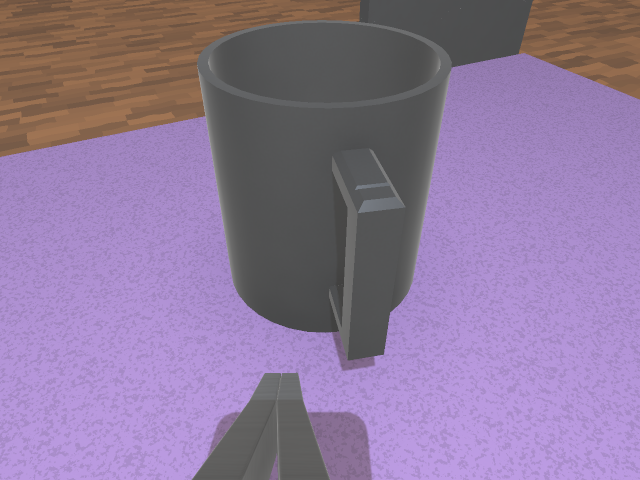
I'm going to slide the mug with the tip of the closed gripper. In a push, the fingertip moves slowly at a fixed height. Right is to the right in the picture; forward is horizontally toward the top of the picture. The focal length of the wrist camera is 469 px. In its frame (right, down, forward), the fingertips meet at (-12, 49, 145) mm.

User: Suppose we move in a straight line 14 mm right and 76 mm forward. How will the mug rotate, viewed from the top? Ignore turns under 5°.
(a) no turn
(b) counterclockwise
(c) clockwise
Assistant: a

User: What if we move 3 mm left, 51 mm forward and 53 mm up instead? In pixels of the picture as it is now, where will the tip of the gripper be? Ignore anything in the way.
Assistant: (274, 162)

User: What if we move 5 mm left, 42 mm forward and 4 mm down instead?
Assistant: (276, 305)
